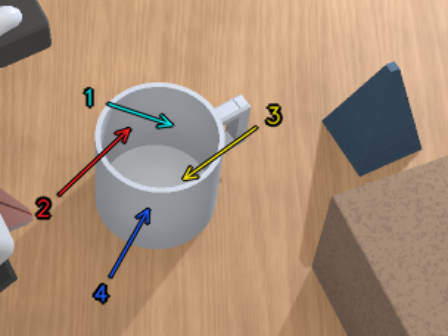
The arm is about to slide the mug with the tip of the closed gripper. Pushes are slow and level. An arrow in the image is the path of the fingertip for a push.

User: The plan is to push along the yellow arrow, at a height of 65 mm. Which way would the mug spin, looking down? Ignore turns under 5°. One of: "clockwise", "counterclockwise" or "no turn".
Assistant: clockwise
